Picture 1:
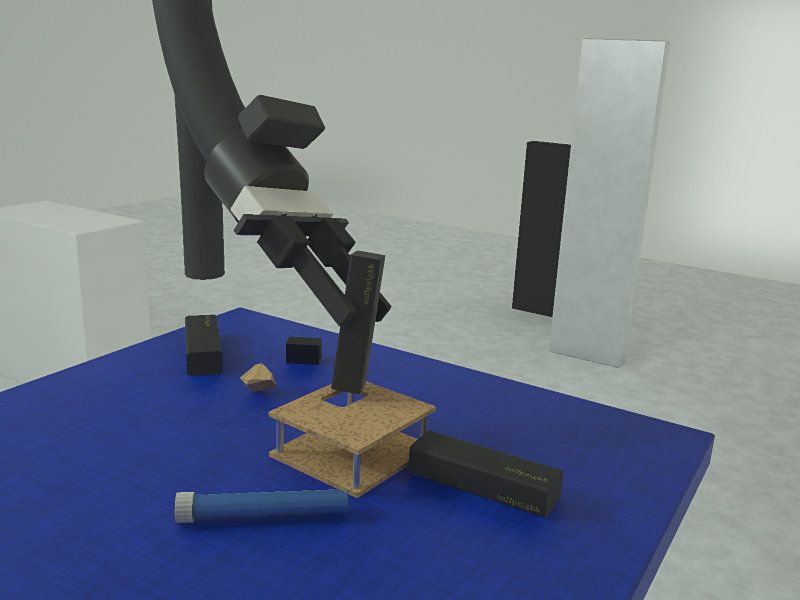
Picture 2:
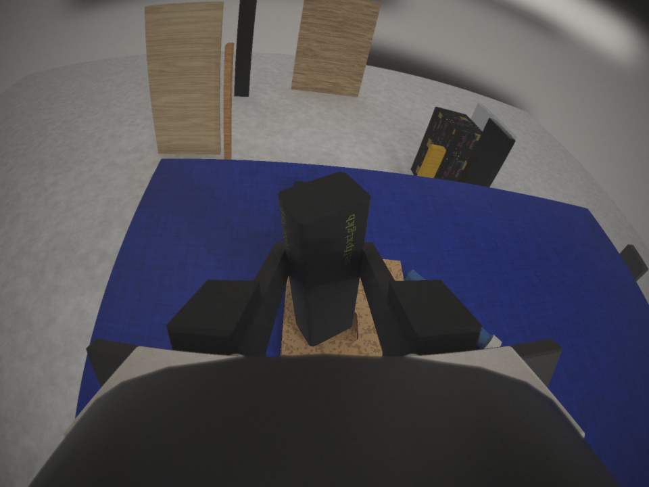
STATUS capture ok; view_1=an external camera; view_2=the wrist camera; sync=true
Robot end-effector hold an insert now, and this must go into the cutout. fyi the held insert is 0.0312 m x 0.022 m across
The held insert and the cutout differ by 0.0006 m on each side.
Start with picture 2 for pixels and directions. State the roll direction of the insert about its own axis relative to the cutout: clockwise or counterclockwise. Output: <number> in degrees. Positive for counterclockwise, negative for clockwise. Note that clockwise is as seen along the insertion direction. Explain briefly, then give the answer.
Across its lower end, its midline runs from (302, 334) to (345, 312)
Matched to the cutout, that would run from (299, 323) to (348, 323)
So it's rolled about 30° counterclockwise
Answer: 30
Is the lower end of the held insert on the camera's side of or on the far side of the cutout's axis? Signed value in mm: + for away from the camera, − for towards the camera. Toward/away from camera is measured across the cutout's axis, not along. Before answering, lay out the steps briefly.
Picture 2: lower end at (324, 323), cutout at (333, 324)
Picture 1: lower end at (348, 386), cutout at (344, 396)
Let g be the gap along the axis, d the offset away from picture 2's camera, and s the offset to the right in picture 2
s ≈ -5.9 mm
In picture 2 it looks -2.0 mm out along the axis: 0.49 g + 0.87 d + 0.03 s = -2.0
In picture 1 it looks 7.9 mm out along the axis: 0.91 g - 0.37 d - 0.21 s = 7.9
Solving: g = 5.3 mm, d = -5.1 mm
Answer: -5.1
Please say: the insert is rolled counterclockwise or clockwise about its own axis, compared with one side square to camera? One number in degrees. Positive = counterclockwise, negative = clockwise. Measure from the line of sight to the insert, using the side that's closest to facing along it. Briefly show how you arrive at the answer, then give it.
Across its lower end, its midline runs from (302, 334) to (345, 312)
Square to the camera, that would run from (299, 323) to (348, 323)
So it's rolled about 30° counterclockwise
Answer: 30
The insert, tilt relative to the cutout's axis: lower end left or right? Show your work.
Lower end at (324, 323)
50 mm back along its center line: (324, 275)
If it were straight, that would be at (340, 278)
The difference has a component of 16.3 px left
At about 1.99 px/mm, that's 16.3 / 1.99 = 8.2 mm
Its upper end leans asin(8.2 / 50) = 9° that way, so its lower end points right
Answer: Right
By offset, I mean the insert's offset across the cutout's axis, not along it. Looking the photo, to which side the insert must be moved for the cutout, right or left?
Right
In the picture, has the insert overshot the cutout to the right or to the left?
It has overshot to the left.
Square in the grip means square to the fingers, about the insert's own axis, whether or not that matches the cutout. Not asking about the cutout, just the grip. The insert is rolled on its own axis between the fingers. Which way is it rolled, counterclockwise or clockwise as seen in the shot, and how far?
Counterclockwise, 30°
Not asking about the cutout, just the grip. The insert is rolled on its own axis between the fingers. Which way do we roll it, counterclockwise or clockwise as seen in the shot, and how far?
Clockwise, 30°
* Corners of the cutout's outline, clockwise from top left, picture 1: (318, 398), (347, 385), (370, 394), (342, 408)
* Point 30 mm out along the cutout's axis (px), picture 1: (345, 359)
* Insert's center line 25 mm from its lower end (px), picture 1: (353, 354)
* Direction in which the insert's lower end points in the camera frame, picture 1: [-0.16, 0.97, 0.18]
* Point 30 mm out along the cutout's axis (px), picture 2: (343, 300)
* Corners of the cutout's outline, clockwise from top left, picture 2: (309, 306), (356, 310), (358, 341), (308, 338)
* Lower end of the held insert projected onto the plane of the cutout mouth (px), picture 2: (322, 327)
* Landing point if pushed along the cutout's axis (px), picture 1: (348, 392)
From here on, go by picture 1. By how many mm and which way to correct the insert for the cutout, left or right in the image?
2.6 mm left
